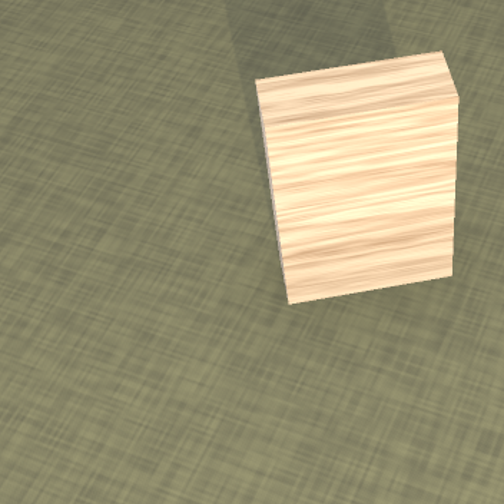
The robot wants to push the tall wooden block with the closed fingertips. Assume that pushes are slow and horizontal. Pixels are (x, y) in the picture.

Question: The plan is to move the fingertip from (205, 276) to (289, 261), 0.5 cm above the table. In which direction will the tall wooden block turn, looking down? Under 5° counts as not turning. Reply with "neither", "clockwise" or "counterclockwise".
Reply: neither
